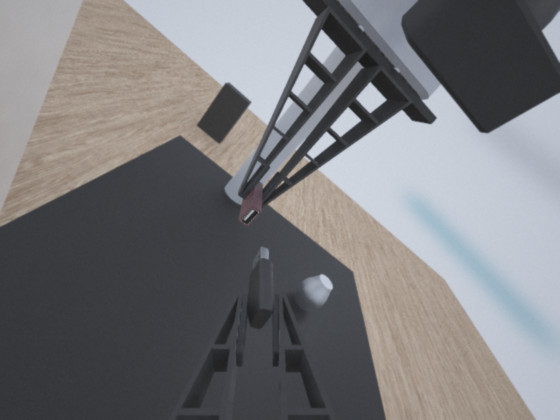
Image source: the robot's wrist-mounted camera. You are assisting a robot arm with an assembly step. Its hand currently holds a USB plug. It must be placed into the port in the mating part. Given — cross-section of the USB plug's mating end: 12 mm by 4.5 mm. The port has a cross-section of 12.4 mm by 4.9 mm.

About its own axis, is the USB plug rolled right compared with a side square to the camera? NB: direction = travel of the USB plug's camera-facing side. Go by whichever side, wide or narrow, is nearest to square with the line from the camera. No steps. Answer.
Yes
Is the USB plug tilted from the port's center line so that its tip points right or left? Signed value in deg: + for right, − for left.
-2
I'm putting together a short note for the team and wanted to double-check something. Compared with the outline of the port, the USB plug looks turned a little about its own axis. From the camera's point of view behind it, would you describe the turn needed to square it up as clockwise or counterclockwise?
Clockwise
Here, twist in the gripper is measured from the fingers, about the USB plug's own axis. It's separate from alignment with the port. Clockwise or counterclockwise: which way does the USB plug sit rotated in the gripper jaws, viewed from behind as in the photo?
Clockwise
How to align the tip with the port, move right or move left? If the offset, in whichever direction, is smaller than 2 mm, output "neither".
Left
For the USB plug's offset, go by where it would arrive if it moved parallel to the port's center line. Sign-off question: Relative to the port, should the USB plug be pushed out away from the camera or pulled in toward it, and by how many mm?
In toward the camera, 7 mm
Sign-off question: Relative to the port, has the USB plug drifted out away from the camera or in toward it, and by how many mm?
Out away from the camera, 7 mm
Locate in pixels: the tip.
(260, 254)
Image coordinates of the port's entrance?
(249, 216)
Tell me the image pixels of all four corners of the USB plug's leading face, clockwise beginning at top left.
(261, 246), (268, 248), (259, 263), (252, 260)
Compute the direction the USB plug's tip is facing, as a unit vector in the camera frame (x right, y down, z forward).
[-0.06, -0.52, 0.85]
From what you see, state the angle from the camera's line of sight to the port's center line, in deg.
31°
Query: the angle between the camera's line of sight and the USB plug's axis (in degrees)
40°
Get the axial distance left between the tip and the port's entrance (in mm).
30 mm
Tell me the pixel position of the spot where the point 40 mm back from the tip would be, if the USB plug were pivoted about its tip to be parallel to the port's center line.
(257, 309)
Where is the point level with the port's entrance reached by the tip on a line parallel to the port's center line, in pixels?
(262, 227)
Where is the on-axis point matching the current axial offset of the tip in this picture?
(246, 243)
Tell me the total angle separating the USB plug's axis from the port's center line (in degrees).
2°
